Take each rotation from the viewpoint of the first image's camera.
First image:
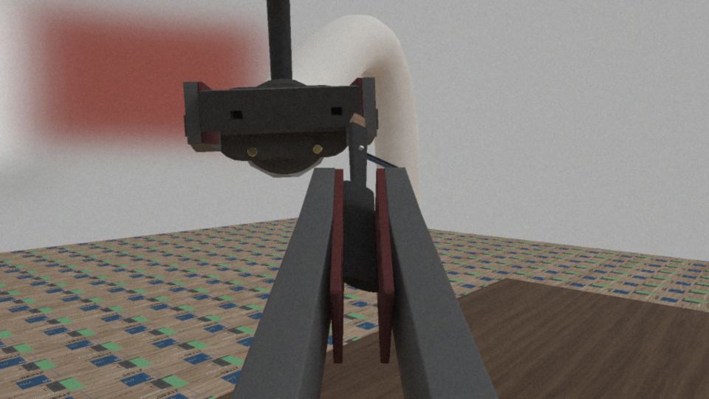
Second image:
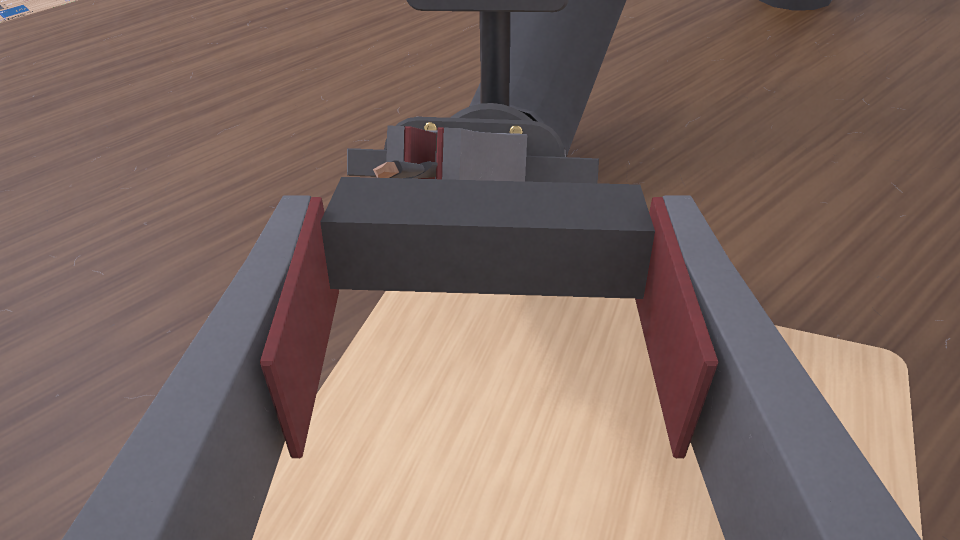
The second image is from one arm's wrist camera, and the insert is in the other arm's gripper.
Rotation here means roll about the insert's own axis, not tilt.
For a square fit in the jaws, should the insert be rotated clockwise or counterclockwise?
Counterclockwise
